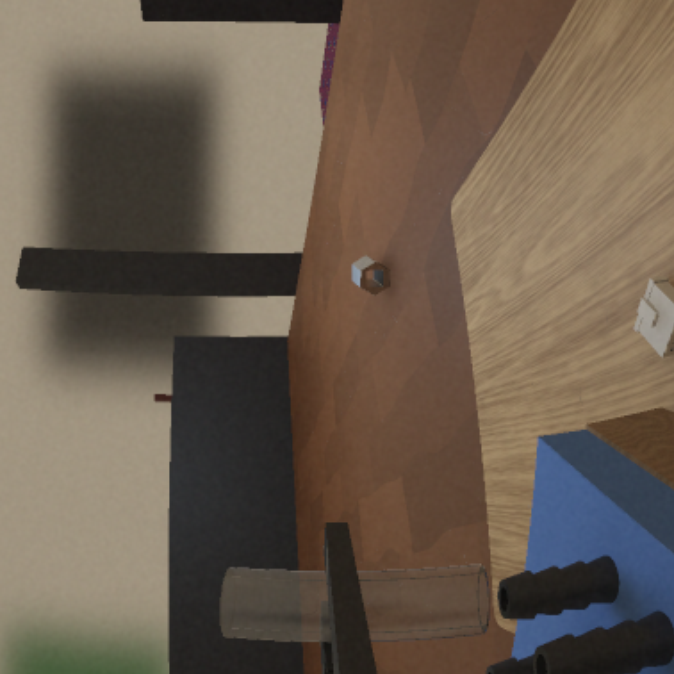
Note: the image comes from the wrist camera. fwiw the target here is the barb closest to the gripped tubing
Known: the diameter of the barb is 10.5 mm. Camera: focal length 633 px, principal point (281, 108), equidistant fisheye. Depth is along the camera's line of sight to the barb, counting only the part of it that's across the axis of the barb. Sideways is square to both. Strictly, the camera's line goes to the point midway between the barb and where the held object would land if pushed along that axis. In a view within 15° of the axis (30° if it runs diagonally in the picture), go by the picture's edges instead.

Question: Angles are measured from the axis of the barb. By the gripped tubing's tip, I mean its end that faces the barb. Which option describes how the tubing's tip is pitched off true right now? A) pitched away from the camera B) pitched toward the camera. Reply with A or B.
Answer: B
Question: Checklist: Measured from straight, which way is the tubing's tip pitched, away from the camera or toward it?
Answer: The tip is pitched 5.1° toward the camera.
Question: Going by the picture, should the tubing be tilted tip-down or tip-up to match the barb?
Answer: tip-up
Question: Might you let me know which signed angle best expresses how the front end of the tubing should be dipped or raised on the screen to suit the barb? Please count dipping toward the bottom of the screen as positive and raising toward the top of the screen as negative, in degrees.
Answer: -1.8°
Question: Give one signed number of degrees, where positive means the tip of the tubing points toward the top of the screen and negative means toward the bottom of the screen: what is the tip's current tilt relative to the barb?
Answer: -1.8
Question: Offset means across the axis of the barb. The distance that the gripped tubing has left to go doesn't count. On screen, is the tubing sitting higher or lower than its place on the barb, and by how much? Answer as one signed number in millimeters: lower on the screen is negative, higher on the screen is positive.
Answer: +0.6 mm
